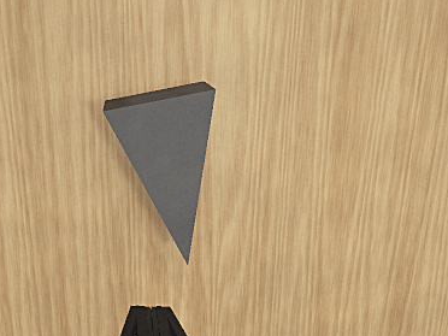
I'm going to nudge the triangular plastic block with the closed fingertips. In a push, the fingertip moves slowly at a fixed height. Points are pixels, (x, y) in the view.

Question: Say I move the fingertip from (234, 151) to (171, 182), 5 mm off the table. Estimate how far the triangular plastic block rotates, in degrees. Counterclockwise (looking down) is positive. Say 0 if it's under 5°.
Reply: -31

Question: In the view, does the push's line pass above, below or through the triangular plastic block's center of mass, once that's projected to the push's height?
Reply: Below it

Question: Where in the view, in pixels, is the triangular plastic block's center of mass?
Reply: (166, 150)

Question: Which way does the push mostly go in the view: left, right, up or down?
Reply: left
